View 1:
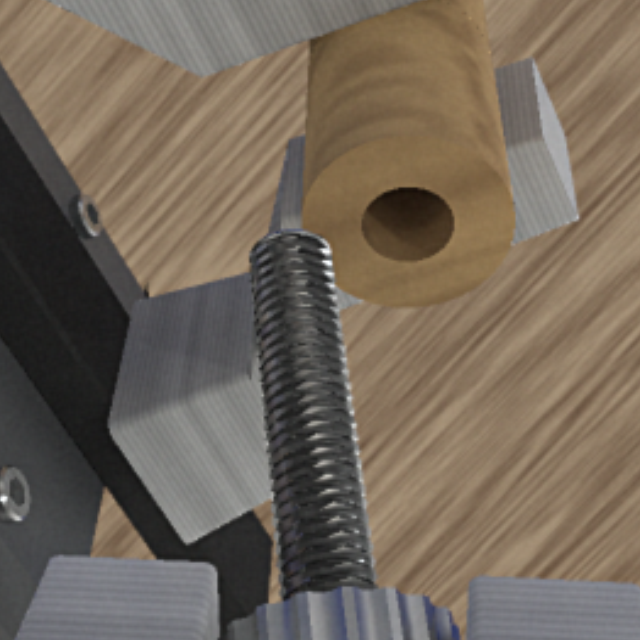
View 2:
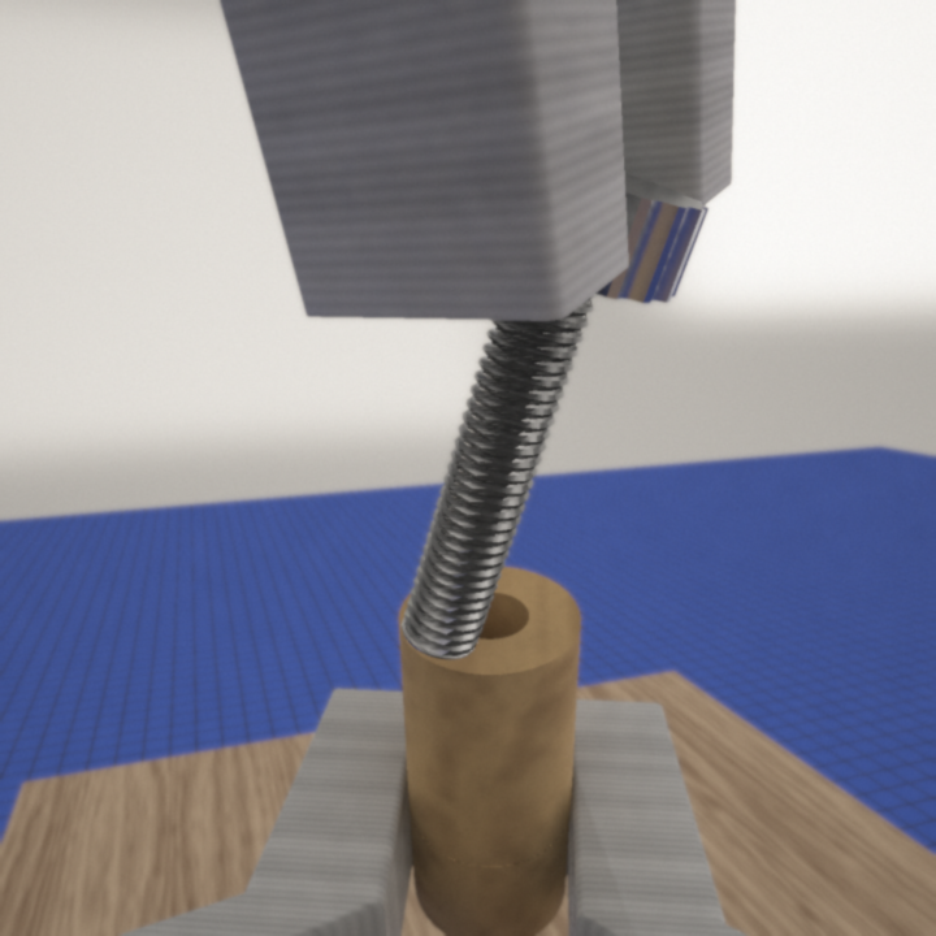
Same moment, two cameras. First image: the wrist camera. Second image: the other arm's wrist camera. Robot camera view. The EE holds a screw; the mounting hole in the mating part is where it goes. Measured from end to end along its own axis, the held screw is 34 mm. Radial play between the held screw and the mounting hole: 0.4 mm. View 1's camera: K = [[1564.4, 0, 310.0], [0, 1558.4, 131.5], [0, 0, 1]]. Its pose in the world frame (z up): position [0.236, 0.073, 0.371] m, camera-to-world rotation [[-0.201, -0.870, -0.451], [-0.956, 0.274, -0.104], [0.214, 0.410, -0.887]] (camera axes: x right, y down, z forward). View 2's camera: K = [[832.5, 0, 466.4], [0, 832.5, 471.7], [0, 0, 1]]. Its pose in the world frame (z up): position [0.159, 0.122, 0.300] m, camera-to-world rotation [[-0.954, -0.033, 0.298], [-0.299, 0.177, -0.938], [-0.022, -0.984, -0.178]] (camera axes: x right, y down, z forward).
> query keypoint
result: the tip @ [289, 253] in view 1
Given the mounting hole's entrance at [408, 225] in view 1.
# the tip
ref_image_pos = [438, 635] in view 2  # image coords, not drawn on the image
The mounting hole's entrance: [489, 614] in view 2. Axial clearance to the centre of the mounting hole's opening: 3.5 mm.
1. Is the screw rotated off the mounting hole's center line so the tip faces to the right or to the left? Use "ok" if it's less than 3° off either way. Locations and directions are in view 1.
Left
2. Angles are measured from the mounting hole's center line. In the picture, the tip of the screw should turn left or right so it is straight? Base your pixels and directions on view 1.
right
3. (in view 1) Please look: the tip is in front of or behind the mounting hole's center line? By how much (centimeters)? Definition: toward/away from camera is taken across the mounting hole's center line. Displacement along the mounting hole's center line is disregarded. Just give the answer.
0.01 cm in front
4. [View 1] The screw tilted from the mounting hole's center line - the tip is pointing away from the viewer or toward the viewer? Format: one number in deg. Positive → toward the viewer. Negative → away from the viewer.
15
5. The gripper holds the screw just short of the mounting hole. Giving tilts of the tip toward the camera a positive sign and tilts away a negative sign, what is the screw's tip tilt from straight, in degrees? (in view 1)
+15°
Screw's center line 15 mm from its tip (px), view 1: [311, 436]
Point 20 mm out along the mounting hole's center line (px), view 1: [417, 417]
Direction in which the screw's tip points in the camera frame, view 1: [-0.10, -0.73, 0.67]
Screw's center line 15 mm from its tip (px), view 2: [494, 462]
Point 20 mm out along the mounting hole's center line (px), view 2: [489, 393]
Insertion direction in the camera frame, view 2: [0.01, 0.90, 0.44]
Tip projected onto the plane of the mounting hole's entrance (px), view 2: [440, 672]
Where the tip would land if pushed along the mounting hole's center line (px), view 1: [291, 223]
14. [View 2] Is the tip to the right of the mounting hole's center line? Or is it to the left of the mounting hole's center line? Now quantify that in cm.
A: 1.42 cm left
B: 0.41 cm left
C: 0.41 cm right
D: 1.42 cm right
B
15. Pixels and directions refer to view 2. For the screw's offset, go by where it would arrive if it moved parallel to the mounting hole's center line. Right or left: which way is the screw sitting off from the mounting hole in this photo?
left
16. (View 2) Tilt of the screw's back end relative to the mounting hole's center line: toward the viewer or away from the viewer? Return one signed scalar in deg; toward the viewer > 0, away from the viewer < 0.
1
